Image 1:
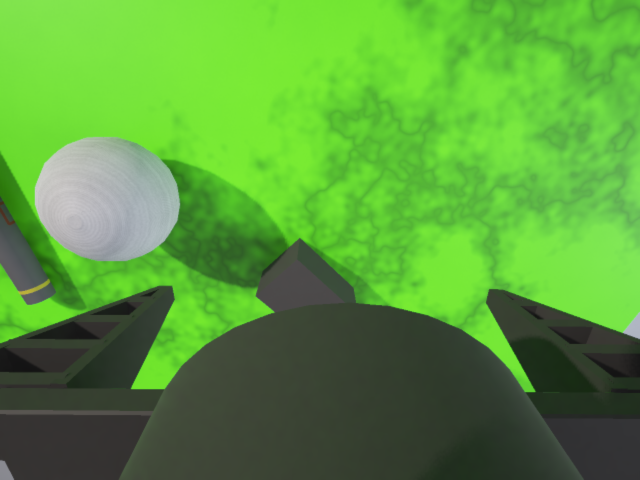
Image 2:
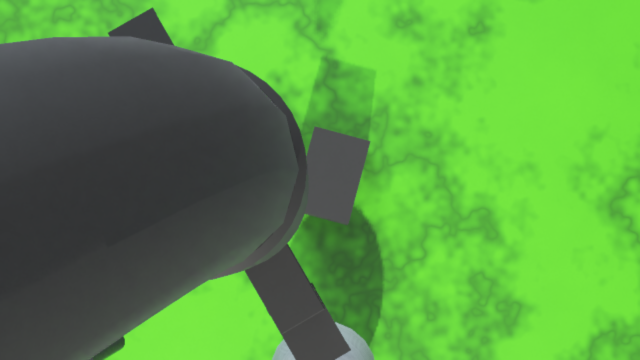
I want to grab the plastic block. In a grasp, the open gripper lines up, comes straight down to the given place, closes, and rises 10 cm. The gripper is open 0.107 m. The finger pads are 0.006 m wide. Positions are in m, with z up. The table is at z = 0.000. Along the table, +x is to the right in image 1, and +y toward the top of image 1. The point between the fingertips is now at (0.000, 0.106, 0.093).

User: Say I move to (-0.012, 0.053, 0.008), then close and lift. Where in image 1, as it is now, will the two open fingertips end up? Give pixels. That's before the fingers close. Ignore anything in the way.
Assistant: (220, 290) and (392, 291)

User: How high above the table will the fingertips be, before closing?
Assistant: 0.008 m

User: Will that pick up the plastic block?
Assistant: Yes
